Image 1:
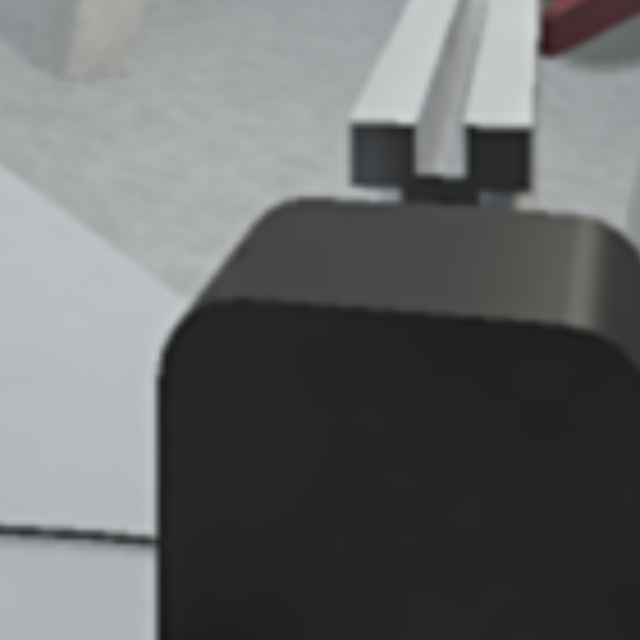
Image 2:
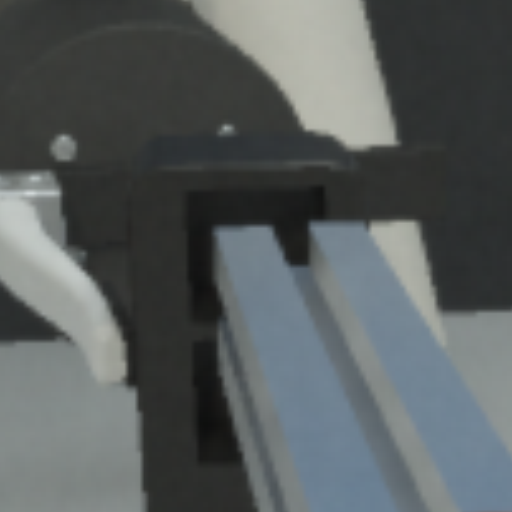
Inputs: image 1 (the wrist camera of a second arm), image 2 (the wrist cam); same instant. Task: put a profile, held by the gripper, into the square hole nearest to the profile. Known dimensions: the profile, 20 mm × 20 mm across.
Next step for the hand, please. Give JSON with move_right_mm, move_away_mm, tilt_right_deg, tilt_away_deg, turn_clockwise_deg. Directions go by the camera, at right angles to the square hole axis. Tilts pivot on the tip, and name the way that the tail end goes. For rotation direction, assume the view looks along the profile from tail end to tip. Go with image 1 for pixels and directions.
{"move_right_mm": 3.9, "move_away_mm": 0.9, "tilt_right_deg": 4, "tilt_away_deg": -1, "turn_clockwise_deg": 0}

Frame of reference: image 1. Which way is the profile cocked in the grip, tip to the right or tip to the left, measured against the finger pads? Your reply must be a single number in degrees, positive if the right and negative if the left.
10

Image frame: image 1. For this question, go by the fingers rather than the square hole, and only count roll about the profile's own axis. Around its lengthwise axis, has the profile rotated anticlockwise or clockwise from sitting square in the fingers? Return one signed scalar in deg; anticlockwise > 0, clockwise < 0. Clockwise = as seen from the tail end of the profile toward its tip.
0
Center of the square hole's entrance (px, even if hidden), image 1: [430, 363]
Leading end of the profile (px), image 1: [440, 214]
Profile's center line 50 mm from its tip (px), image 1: [469, 85]
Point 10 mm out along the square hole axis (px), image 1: [446, 311]
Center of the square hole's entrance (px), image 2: [257, 256]
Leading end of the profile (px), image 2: [290, 296]
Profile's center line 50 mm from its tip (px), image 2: [346, 425]
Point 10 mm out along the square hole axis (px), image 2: [260, 275]
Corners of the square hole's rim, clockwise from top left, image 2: [184, 190], [325, 186], [327, 319], [190, 324]
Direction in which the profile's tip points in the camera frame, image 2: [-0.18, -0.40, 0.90]
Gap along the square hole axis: 28.1 mm
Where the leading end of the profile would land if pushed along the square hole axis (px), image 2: [279, 241]
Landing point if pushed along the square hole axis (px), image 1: [392, 334]

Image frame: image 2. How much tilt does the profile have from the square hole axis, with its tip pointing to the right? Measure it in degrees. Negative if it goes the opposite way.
-4
